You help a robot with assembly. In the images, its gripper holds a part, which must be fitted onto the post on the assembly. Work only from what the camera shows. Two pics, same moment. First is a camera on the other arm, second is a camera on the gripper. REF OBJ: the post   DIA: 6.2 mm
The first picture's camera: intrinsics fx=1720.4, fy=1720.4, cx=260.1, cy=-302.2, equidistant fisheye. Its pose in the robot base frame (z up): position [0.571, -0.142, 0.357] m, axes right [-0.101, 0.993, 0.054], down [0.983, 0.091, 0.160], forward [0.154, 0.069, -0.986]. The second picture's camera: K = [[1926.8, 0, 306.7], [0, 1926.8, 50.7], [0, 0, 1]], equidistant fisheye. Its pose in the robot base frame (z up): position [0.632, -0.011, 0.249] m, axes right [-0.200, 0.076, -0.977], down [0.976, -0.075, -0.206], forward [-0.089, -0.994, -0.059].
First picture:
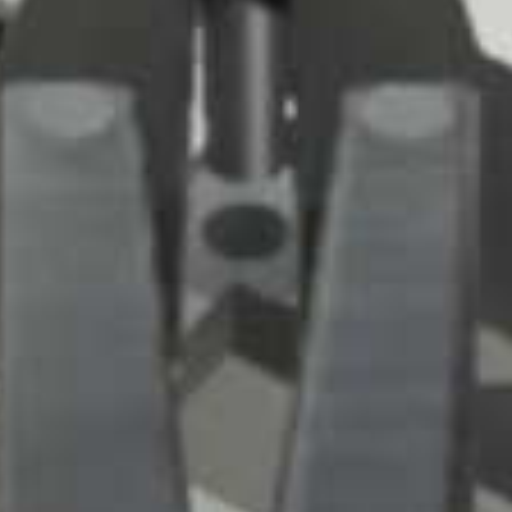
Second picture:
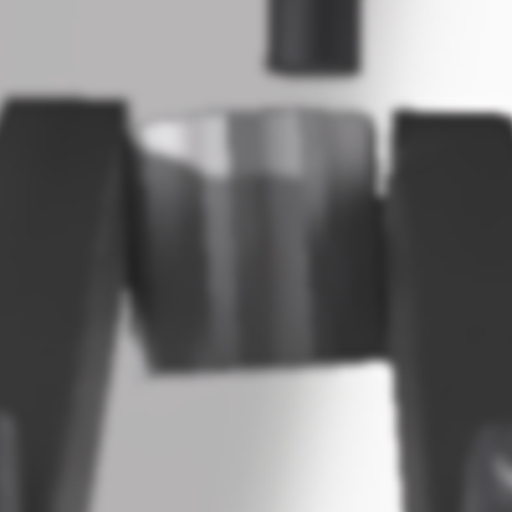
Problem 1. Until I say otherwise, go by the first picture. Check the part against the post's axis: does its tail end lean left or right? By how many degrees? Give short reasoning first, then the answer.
Leading end at [246, 231]
10 mm back along its center line: [246, 328]
If it were straight, that would be at [246, 336]
The difference has a component of 0.1 px right
At about 13.29 px/mm, that's 0.1 / 13.29 = 0.0 mm
Its tail end leans asin(0.0 / 10) = 0° that way
Final answer: 0 degrees
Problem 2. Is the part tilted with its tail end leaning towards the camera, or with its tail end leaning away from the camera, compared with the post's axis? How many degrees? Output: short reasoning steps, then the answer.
Leading end at [246, 231]
10 mm back along its center line: [246, 328]
If it were straight, that would be at [246, 336]
The difference has a component of 7.7 px away from the camera
At about 8.31 px/mm, that's 7.7 / 8.31 = 0.9 mm
Its tail end leans asin(0.9 / 10) = 5° that way, so its leading end points towards the camera
Final answer: Away, 5 degrees
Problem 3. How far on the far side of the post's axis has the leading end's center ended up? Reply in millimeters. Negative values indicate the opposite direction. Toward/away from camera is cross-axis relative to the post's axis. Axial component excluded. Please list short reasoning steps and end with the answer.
The first picture: leading end at [246, 231], post at [245, 159]
The second picture: leading end at [249, 127], post at [313, 72]
Let g be the gap along the axis, d the offset away from the first picture's camera, and s the offset to the right in the first picture
s ≈ 0.0 mm
In the first picture it looks 5.2 mm out along the axis: 0.83 g - 0.56 d = 5.2
In the second picture it looks -3.9 mm across the axis (right is positive): 1.0 d + 0.05 s = -3.9
Solving: g = 3.6 mm, d = -3.9 mm
Final answer: -3.9
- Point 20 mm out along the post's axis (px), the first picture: [246, 365]
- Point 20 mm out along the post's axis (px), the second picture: [304, 390]
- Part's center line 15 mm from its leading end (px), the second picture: [264, 366]
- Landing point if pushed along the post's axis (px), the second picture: [251, 69]
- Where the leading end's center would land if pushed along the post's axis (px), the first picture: [246, 190]
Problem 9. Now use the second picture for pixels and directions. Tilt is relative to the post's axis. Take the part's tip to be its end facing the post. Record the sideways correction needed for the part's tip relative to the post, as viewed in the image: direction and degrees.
Right, 5°
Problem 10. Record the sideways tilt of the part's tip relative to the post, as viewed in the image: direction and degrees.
Left, 5°
